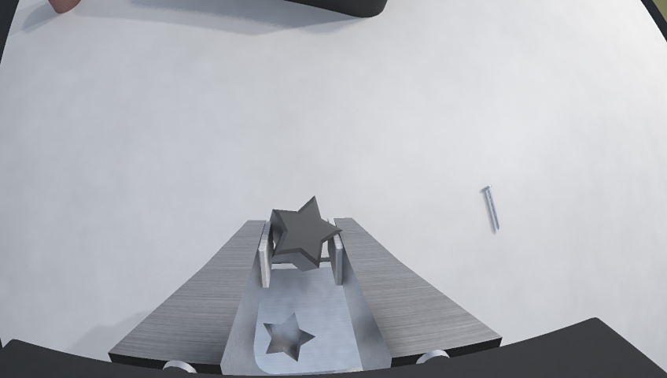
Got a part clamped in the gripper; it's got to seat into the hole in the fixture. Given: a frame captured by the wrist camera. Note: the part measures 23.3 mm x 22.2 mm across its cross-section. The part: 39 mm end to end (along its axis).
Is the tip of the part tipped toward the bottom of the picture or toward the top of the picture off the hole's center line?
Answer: Down
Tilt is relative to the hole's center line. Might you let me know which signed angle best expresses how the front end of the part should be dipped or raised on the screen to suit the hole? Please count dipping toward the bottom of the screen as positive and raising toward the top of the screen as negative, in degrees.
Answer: -9°
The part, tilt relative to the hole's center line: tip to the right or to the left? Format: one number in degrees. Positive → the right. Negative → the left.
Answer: -5
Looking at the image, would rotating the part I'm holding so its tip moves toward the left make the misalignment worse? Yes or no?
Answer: Yes
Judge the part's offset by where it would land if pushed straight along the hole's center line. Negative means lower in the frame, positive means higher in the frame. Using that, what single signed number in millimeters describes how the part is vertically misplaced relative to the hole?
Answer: +44.7 mm
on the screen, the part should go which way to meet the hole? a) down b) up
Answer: a
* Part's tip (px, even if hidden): [291, 244]
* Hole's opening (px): [287, 338]
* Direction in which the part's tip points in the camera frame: [-0.23, 0.28, 0.93]
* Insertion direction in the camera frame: [-0.16, 0.12, 0.98]
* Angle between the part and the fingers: 30°
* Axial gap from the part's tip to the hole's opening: 9.9 mm
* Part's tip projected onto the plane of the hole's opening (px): [290, 243]
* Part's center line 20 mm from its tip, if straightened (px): [293, 247]
